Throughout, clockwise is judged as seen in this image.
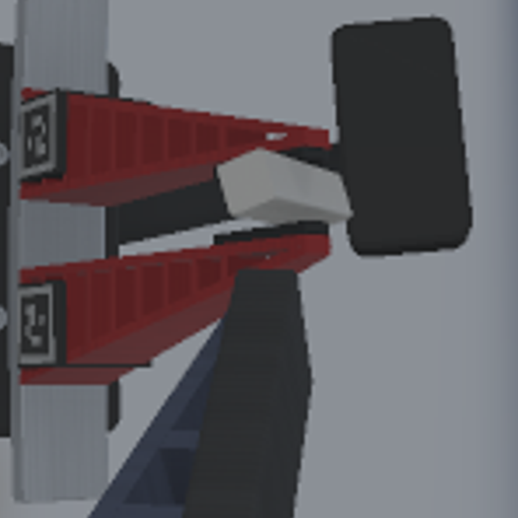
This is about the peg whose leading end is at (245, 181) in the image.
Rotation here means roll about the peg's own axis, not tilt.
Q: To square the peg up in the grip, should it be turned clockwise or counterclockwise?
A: Clockwise
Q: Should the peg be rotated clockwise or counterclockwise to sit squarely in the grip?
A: Clockwise
